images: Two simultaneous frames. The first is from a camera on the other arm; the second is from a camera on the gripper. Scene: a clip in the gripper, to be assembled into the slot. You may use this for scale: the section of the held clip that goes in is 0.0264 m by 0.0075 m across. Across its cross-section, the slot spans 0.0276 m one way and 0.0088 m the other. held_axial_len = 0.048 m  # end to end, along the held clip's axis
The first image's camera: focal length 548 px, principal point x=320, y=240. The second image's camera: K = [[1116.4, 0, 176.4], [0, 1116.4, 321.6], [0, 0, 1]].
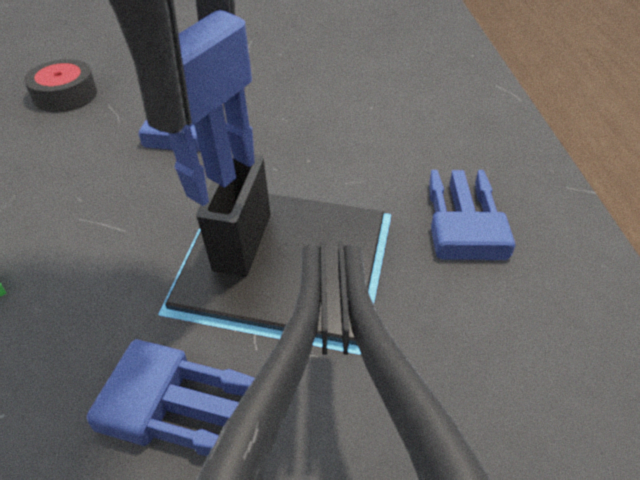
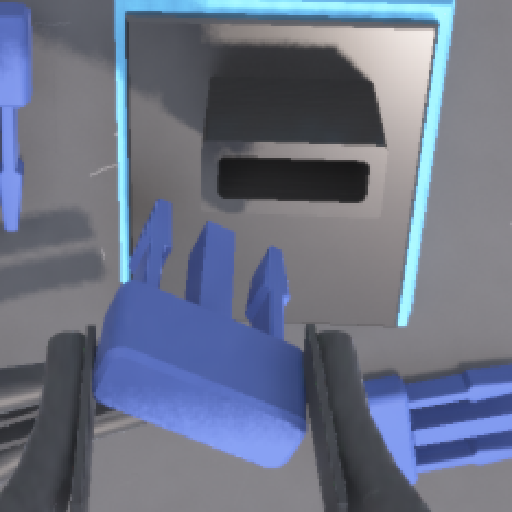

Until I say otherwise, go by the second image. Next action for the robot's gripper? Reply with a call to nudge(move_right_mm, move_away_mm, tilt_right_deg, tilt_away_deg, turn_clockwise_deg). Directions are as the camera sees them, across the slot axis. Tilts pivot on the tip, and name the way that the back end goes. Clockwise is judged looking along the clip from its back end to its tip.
nudge(14.0, -3.6, 0, 0, -24)
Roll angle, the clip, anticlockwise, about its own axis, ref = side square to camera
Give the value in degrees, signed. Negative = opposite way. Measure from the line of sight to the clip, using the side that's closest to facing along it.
-21
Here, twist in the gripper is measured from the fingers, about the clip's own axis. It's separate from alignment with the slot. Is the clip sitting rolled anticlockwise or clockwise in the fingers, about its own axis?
Clockwise
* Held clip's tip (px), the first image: x=221, y=178
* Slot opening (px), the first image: x=231, y=184
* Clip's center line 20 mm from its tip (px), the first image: x=210, y=128
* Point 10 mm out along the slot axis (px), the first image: x=227, y=163
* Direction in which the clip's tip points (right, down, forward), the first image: [0.01, 0.63, 0.77]
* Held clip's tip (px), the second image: x=212, y=241
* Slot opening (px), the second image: x=292, y=179
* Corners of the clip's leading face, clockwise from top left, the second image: x=158, y=197, x=283, y=251, x=264, y=284, x=140, y=232
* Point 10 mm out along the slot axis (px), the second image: x=293, y=205
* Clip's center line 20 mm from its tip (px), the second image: x=207, y=304
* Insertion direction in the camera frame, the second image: [0.07, -0.56, 0.83]
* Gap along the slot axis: 17 mm
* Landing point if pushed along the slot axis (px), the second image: x=216, y=196
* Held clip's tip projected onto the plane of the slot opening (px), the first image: x=229, y=215
